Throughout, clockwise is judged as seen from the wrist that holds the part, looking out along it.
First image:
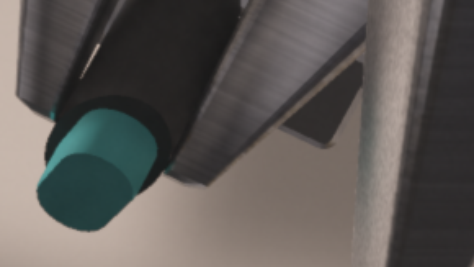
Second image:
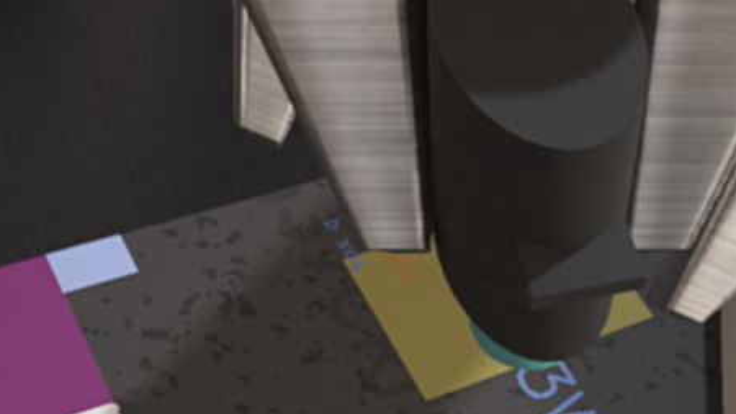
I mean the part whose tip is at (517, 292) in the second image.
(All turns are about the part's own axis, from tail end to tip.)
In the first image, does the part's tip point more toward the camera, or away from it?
toward
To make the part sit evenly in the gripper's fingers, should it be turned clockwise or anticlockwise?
clockwise
